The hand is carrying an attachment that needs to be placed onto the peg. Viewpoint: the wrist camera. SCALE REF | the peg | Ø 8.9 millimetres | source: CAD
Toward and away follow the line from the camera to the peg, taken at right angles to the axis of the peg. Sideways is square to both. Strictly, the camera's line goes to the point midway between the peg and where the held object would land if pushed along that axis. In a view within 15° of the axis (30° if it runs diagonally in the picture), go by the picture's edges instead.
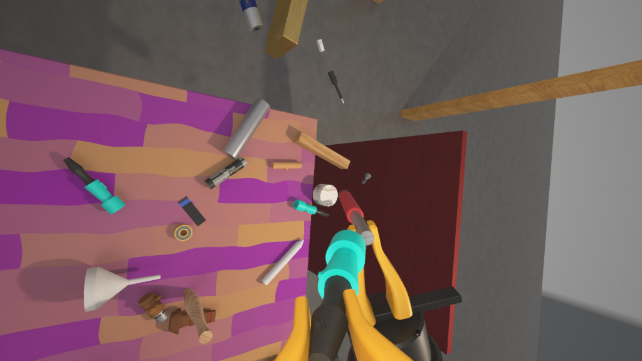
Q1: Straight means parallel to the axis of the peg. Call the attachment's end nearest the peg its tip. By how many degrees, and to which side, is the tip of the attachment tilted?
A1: 10.9° to the right

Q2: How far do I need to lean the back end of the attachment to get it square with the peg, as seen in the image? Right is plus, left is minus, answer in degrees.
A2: 10.9°

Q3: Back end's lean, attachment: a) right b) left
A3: b

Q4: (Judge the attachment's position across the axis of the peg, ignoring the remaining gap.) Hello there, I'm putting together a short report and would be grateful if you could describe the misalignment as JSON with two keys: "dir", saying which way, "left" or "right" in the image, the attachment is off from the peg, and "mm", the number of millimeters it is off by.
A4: {"dir": "left", "mm": 12.3}
